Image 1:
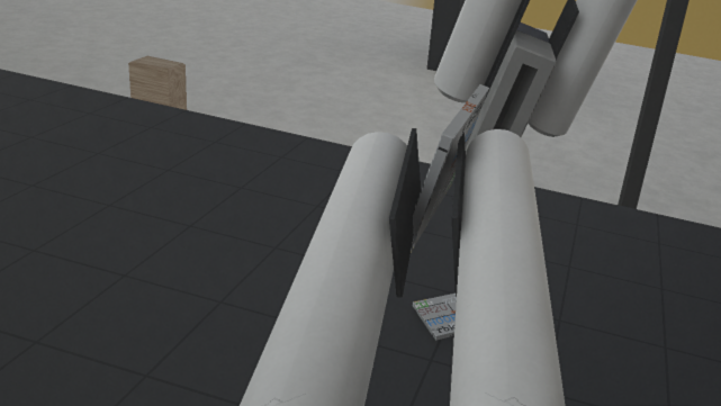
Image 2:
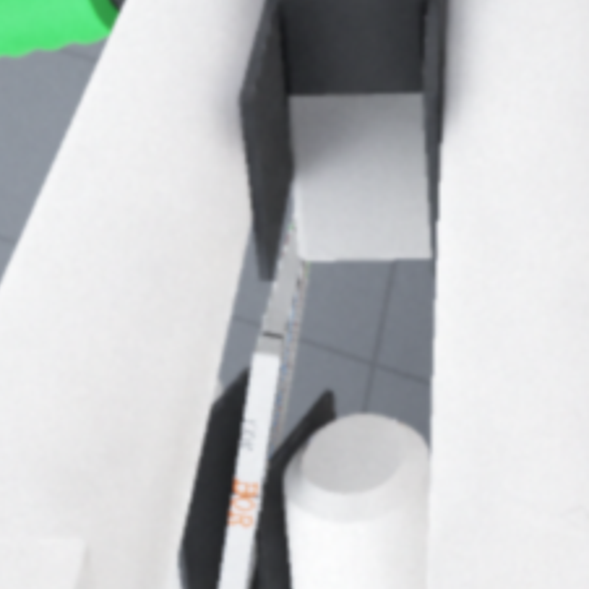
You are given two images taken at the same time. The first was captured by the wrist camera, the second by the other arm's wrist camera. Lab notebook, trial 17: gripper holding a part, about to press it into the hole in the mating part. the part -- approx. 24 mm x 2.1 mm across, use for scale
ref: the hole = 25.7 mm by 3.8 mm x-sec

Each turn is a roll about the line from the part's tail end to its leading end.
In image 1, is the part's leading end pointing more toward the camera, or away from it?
Away
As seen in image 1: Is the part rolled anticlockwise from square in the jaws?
No
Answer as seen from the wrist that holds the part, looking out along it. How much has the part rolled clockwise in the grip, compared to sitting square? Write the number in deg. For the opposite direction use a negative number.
22
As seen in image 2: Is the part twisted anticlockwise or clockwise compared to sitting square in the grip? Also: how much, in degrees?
22° anticlockwise
